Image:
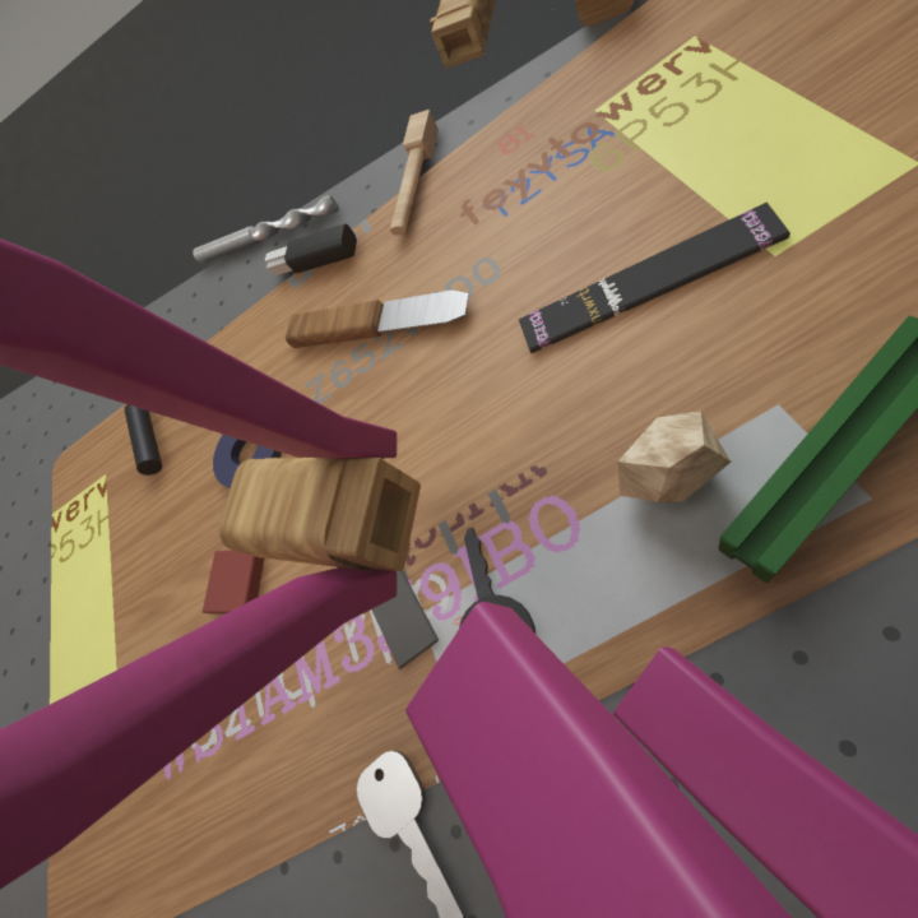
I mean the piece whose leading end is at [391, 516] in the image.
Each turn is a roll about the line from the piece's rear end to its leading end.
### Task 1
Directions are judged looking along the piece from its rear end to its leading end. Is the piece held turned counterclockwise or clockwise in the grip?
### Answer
counterclockwise
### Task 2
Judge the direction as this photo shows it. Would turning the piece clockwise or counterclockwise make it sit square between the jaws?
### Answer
counterclockwise
